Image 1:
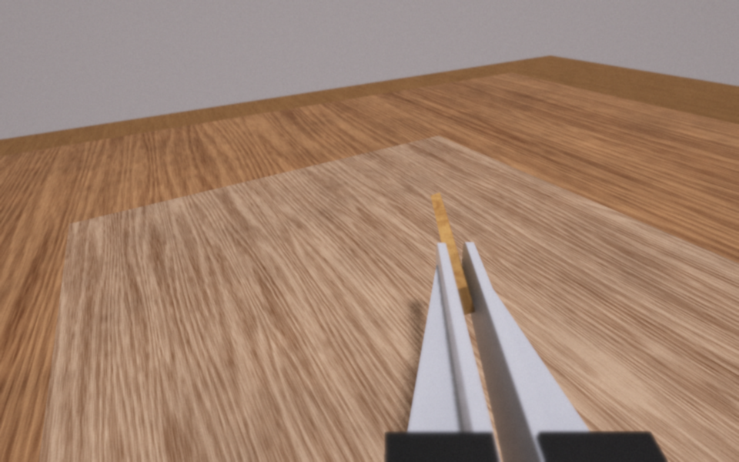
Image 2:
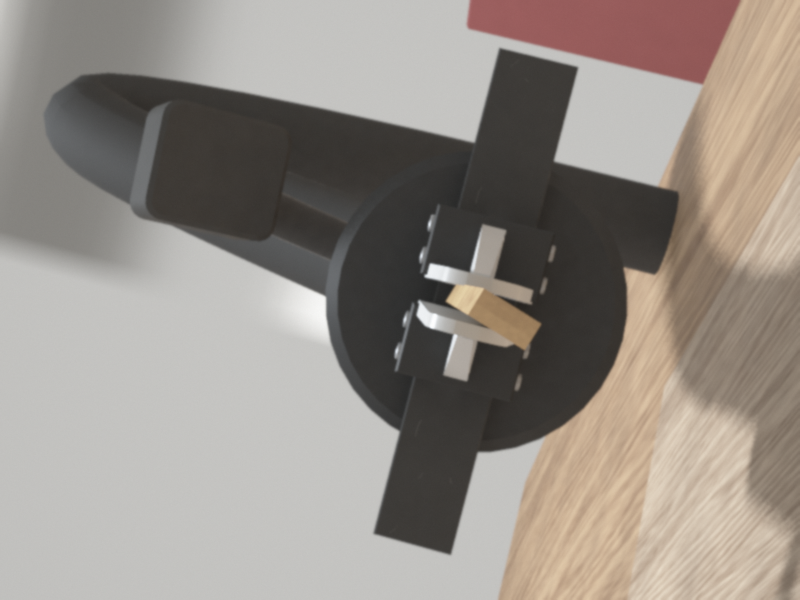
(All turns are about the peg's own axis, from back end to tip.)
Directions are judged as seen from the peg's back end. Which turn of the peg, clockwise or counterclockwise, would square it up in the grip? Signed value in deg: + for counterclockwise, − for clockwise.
-17
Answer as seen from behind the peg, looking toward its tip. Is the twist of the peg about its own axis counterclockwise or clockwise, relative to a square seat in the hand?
counterclockwise
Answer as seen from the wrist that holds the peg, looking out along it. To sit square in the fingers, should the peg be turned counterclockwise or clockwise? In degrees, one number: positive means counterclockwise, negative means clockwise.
-17
